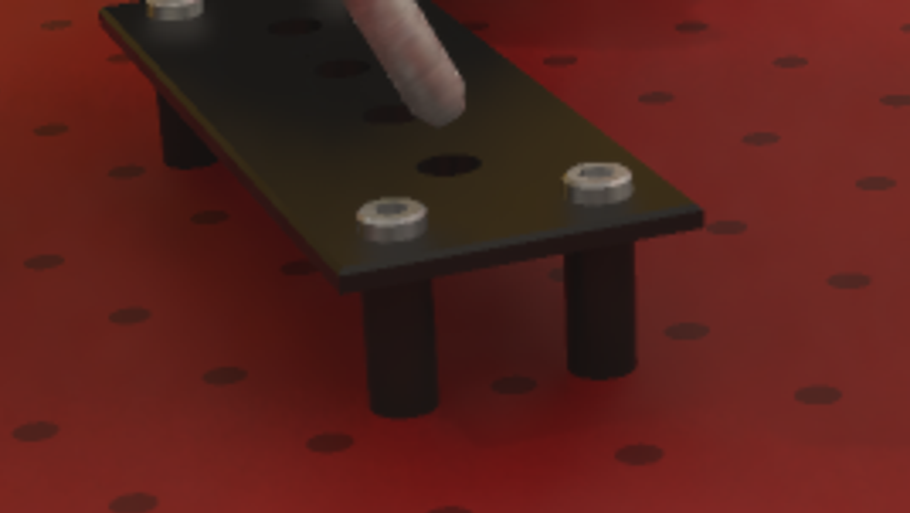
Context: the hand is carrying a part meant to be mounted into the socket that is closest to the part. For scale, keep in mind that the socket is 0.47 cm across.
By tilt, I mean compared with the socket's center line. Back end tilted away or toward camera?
toward
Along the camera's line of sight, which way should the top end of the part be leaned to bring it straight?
Away from the camera
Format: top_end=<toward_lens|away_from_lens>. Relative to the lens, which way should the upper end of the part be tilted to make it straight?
top_end=away_from_lens
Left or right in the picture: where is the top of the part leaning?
Left
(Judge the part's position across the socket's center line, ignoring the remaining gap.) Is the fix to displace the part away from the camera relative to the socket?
Yes
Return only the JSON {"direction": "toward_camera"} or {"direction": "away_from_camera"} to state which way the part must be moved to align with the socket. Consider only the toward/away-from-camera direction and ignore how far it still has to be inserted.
{"direction": "away_from_camera"}
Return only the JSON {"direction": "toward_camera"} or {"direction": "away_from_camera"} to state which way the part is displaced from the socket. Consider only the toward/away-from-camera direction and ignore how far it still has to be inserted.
{"direction": "toward_camera"}
